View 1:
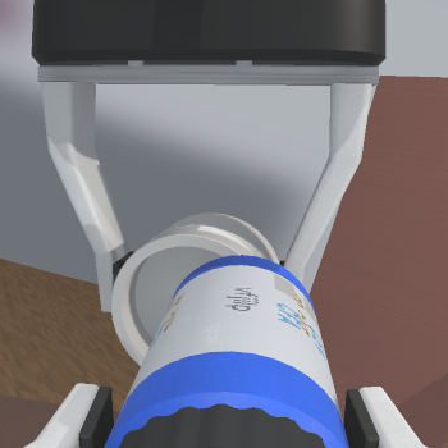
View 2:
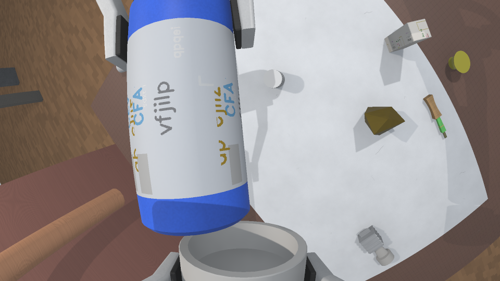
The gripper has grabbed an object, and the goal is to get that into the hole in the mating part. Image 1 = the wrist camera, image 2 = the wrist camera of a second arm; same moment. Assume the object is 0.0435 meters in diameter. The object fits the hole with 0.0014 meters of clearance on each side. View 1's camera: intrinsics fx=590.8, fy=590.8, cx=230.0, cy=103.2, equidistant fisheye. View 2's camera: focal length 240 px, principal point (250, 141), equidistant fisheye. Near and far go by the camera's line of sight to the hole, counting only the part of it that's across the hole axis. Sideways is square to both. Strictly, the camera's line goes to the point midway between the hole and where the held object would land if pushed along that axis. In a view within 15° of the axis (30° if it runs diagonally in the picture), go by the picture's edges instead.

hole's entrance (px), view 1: (189, 314)
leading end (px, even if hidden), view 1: (241, 322)
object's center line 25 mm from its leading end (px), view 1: (238, 357)
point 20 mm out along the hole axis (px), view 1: (174, 336)
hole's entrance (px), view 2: (243, 242)
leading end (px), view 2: (196, 216)
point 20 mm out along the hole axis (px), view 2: (243, 198)
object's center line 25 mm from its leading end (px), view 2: (188, 154)
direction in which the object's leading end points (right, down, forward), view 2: [0.10, 1.00, 0.02]
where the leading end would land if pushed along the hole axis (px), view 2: (197, 244)
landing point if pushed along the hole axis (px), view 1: (246, 309)

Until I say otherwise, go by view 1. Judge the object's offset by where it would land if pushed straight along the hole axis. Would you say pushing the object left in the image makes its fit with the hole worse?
No

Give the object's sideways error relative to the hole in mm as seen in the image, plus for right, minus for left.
+15.4 mm

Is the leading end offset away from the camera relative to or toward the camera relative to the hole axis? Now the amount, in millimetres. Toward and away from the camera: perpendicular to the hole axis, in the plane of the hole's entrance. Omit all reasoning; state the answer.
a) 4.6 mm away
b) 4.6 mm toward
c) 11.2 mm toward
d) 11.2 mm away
c

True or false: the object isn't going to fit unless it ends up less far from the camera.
False

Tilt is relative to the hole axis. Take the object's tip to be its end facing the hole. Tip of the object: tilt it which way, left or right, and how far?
6° to the right

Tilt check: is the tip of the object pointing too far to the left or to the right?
left
